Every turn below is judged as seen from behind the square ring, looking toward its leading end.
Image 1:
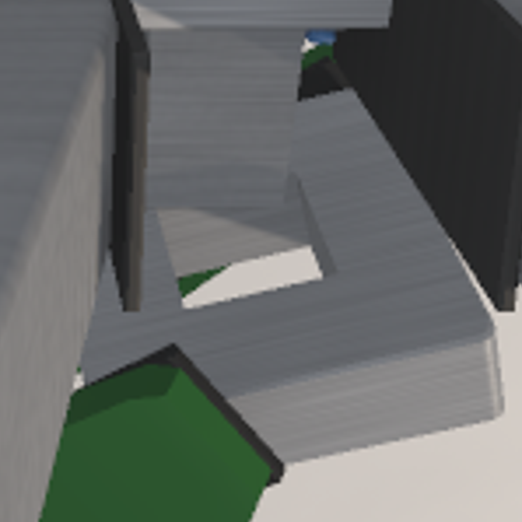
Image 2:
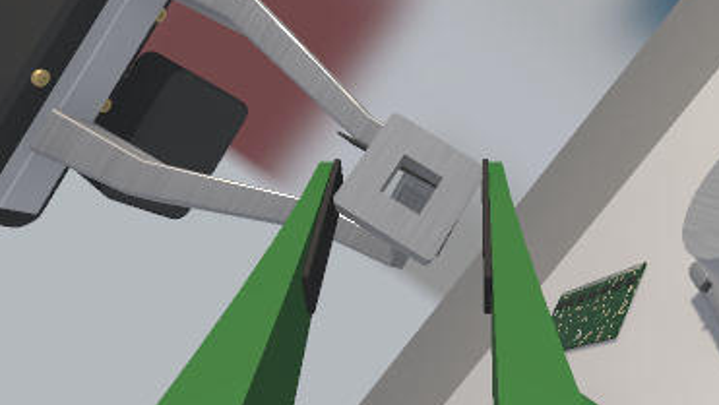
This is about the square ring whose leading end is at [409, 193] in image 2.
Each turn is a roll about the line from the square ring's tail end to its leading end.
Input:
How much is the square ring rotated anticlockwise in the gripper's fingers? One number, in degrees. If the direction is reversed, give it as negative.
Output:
-30
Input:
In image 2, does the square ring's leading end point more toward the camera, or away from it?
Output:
away
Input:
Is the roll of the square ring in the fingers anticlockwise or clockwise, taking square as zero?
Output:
clockwise
